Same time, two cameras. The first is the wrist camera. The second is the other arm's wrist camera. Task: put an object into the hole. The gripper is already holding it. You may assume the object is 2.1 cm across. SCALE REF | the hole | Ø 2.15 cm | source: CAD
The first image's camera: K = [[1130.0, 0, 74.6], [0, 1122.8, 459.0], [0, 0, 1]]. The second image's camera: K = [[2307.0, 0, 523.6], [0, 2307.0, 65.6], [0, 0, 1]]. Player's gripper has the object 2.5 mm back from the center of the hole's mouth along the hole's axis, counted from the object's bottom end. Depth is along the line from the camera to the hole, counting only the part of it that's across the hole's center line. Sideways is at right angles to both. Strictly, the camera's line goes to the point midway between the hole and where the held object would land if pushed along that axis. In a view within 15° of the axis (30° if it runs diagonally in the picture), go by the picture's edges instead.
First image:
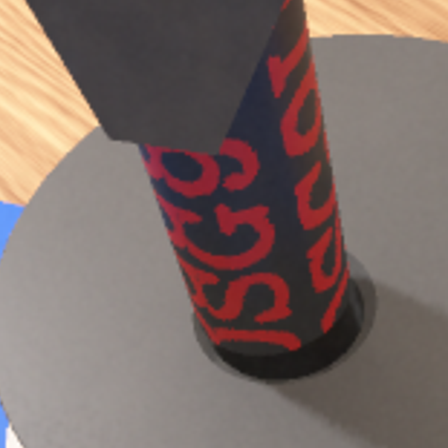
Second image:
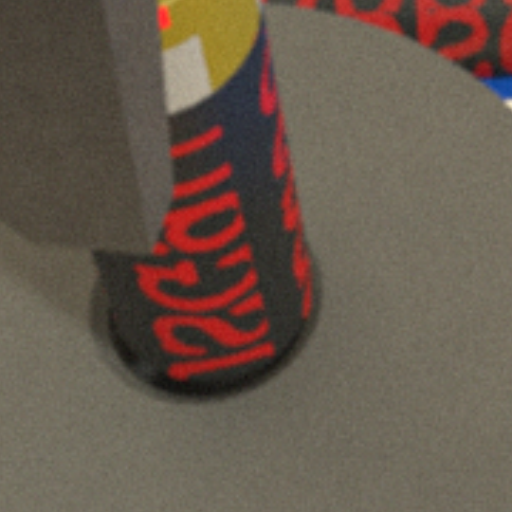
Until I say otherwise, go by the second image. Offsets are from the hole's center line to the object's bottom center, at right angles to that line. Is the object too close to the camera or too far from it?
Too close

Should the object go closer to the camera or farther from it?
Farther

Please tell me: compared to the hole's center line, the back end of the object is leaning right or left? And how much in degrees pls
1.4 deg right

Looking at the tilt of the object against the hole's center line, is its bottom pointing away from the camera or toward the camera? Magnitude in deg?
5.2 deg away

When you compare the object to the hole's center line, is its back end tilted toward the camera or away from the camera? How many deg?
5.2 deg toward
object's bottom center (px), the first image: [271, 295]
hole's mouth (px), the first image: [282, 307]
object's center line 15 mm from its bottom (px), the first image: [252, 217]
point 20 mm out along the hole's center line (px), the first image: [265, 210]
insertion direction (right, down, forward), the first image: [0.26, 0.48, 0.84]
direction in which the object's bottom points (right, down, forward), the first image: [0.30, 0.54, 0.78]
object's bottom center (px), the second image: [213, 289]
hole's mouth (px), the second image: [206, 298]
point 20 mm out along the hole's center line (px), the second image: [171, 198]
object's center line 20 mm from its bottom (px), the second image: [188, 200]
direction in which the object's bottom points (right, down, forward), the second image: [0.00, 0.52, 0.86]
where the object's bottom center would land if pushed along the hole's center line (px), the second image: [216, 301]
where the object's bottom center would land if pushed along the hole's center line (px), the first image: [274, 306]
